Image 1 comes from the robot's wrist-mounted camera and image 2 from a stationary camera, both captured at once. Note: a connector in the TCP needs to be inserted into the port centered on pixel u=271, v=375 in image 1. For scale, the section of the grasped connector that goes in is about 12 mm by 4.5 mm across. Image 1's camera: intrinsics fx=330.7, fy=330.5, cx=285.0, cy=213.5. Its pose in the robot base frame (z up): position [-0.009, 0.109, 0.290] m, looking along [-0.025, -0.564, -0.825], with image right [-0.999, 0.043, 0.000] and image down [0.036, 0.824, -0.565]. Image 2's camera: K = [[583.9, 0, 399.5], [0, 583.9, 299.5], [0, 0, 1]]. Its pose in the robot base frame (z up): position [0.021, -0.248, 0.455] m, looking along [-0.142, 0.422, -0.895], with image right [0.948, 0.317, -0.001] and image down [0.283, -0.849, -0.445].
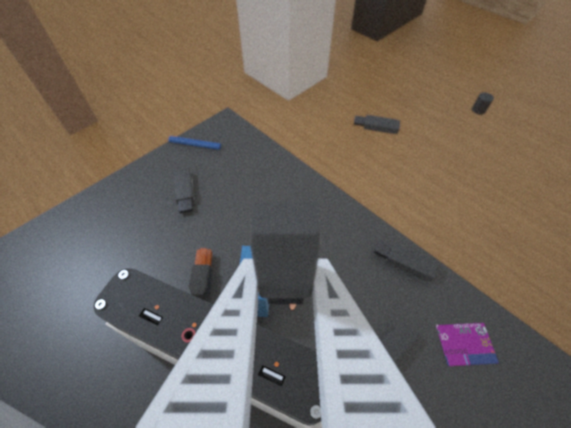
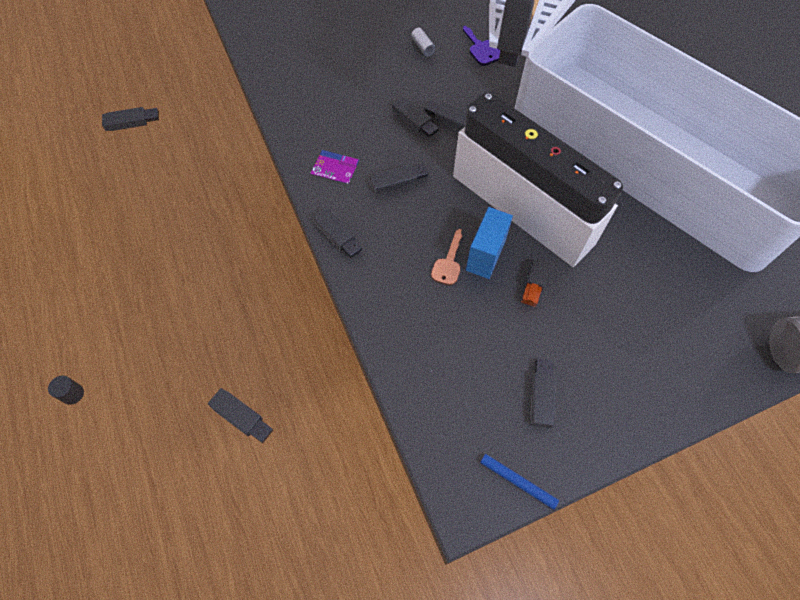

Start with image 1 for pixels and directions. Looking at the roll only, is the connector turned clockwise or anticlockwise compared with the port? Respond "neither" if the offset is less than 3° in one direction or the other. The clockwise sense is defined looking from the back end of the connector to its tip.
anticlockwise
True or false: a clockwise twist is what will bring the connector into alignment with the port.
True
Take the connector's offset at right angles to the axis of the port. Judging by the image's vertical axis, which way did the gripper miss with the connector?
Up
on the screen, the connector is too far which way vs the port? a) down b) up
b
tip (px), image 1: (285, 298)
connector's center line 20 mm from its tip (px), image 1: (285, 273)
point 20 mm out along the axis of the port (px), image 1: (270, 367)
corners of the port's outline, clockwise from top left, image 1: (262, 364), (286, 376), (281, 387), (257, 375)
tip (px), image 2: (507, 63)
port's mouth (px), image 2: (507, 117)
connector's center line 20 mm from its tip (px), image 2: (512, 37)
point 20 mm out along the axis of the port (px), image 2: (512, 97)
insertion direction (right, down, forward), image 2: [0.00, 0.45, 0.90]
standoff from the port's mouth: 62 mm
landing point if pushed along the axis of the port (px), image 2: (494, 129)
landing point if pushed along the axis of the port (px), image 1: (285, 342)
